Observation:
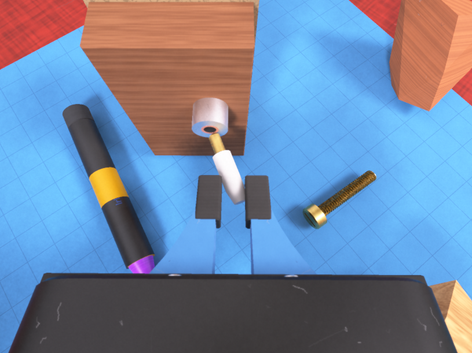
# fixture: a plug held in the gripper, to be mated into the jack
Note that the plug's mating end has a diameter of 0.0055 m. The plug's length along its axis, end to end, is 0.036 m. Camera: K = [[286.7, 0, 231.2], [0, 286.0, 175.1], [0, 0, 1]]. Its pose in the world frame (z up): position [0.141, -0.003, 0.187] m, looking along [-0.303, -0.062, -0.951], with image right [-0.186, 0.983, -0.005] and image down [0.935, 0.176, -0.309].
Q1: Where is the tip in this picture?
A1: (213, 135)
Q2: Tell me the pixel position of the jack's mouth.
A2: (209, 129)
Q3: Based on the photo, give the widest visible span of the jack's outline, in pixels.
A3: 13
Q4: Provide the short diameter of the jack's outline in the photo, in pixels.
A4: 6
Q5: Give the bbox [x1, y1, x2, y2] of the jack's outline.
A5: [203, 126, 216, 132]
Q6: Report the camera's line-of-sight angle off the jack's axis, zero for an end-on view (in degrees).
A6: 63
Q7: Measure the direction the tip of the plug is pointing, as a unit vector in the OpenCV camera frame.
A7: [-0.36, -0.89, 0.27]
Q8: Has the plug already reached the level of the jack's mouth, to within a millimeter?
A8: yes
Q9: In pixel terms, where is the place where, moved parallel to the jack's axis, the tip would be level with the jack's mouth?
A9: (213, 133)
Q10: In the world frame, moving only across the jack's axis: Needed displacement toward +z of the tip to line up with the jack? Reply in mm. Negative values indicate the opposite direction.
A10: 4.1
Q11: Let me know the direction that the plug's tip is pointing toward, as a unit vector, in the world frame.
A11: [-0.85, -0.53, 0.02]
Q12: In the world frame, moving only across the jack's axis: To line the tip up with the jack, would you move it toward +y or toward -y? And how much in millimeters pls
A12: 1.4 mm -y
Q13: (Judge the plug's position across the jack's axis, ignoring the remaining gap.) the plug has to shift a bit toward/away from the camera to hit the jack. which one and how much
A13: toward, 3.9 mm
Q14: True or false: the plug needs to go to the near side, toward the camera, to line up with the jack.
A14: True
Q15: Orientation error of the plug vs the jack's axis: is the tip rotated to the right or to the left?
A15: left
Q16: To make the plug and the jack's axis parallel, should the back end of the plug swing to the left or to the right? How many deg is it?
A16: 21° left
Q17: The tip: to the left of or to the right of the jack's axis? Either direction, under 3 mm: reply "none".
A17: none
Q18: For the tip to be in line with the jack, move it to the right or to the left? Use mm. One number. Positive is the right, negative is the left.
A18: -1.8
